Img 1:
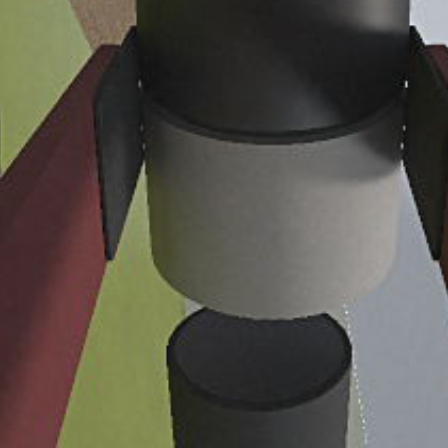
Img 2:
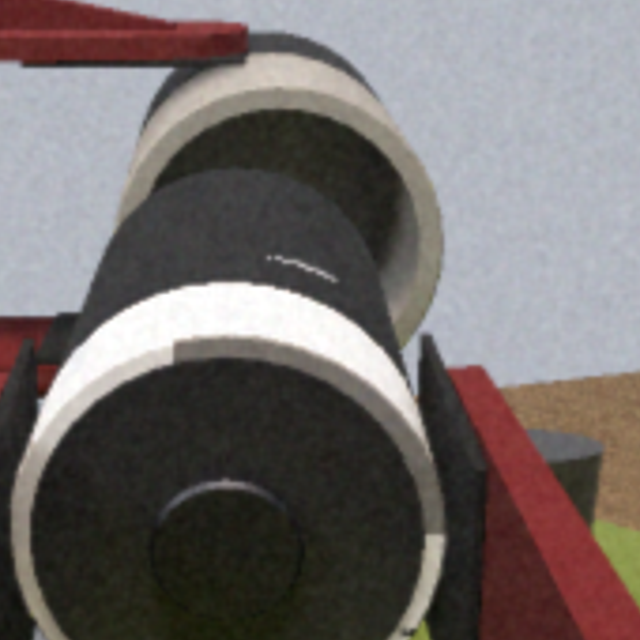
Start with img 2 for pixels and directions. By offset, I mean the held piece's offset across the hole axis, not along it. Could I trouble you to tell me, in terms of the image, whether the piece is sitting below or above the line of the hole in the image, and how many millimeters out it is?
Below, 2.0 mm
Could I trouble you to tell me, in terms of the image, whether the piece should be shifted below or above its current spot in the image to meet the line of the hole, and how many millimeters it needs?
Above, 2.0 mm
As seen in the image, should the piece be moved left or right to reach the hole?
Right
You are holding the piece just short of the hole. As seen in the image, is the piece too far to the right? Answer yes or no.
No
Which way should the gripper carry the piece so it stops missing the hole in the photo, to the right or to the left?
It should carry it to the right.
